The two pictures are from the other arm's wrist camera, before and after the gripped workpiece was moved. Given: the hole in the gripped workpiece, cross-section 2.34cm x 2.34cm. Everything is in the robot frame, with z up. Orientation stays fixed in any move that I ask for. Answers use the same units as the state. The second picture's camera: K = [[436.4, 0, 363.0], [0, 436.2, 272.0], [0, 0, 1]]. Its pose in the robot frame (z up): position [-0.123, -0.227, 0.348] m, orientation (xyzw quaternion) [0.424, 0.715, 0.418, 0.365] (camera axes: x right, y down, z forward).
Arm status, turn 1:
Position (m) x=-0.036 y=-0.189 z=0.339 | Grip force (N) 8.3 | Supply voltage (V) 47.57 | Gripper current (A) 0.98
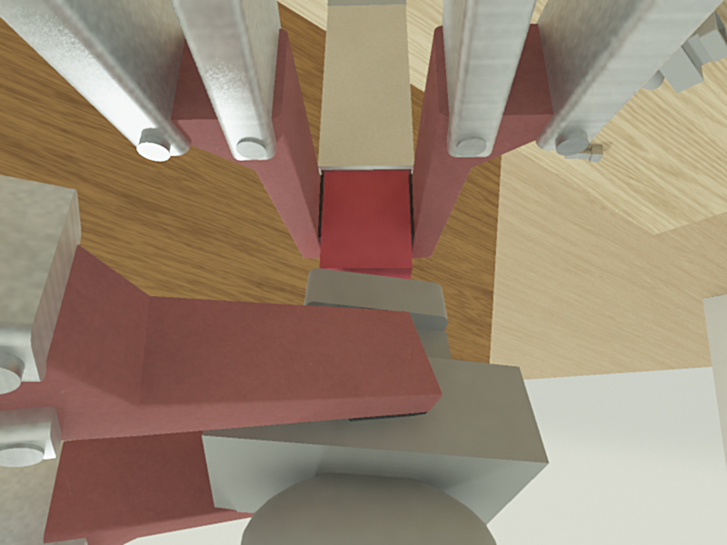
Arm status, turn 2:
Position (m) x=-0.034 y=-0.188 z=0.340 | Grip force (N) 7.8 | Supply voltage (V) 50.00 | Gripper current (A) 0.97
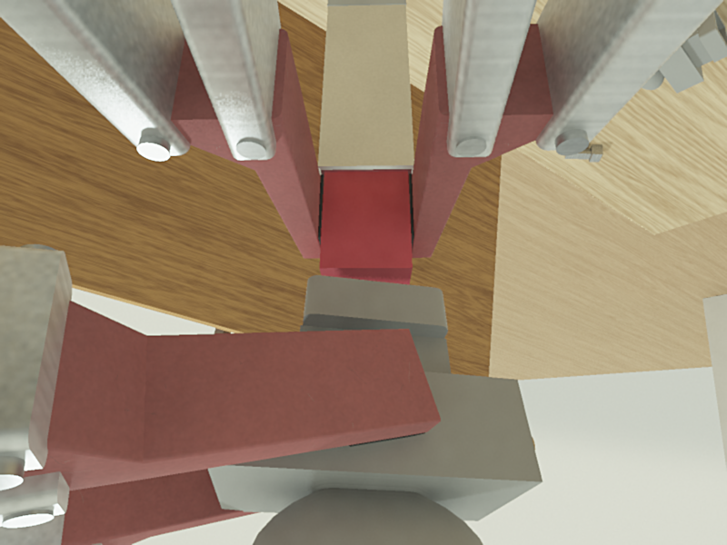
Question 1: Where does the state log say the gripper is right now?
x=-0.034 y=-0.188 z=0.340
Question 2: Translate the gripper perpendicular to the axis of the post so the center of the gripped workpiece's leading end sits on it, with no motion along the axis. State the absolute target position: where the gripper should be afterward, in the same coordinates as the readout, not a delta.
x=-0.034 y=-0.188 z=0.340
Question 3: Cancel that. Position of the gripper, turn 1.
x=-0.036 y=-0.189 z=0.339
